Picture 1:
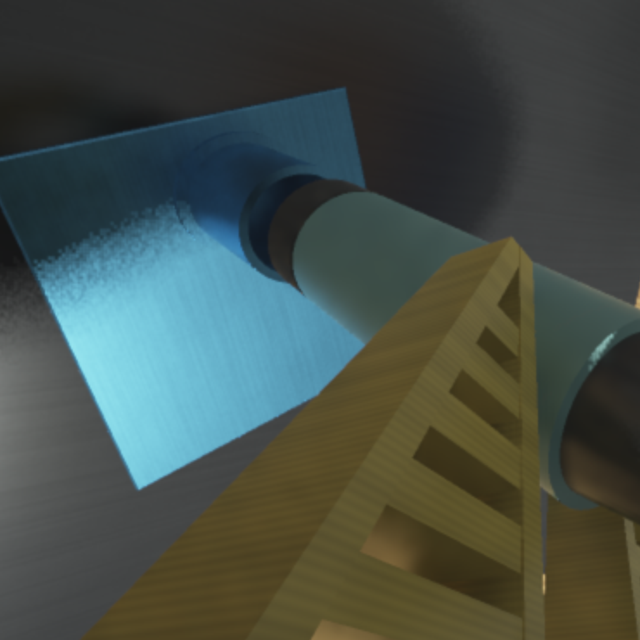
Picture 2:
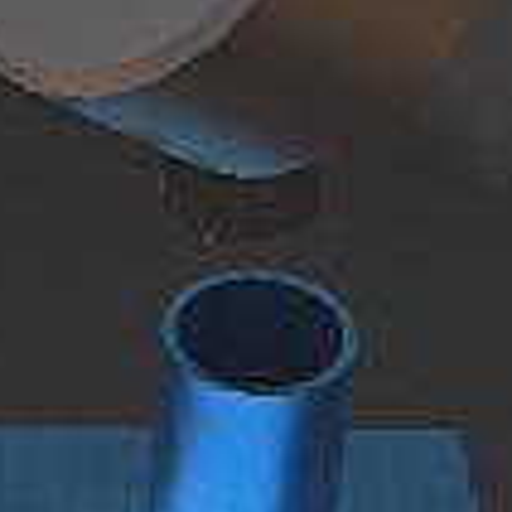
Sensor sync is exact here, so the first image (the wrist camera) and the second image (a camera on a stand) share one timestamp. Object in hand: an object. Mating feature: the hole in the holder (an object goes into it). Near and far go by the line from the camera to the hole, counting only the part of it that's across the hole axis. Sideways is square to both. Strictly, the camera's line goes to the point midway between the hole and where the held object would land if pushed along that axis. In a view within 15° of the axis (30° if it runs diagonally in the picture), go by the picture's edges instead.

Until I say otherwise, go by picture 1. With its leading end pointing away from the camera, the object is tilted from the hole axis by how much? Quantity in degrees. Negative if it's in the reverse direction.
1
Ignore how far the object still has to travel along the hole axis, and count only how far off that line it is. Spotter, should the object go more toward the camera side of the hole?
No
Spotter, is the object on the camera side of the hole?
Yes
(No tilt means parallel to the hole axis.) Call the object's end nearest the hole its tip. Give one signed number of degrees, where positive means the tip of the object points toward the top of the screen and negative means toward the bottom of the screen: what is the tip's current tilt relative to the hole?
2
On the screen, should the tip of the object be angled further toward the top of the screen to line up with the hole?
No
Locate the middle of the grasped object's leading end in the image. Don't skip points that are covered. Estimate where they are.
(325, 234)
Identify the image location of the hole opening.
(302, 225)
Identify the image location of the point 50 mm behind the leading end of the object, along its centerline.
(561, 376)
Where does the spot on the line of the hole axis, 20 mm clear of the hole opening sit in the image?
(362, 257)
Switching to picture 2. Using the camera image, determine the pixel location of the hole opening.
(259, 332)
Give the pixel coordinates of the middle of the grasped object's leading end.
(243, 197)
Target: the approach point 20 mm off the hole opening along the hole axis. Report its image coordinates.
(275, 181)
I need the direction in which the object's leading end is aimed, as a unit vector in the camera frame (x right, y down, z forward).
[-0.03, 0.75, 0.66]
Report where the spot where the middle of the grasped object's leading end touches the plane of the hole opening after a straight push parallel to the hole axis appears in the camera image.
(231, 311)
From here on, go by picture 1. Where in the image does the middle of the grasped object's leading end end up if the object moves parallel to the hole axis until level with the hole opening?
(282, 212)
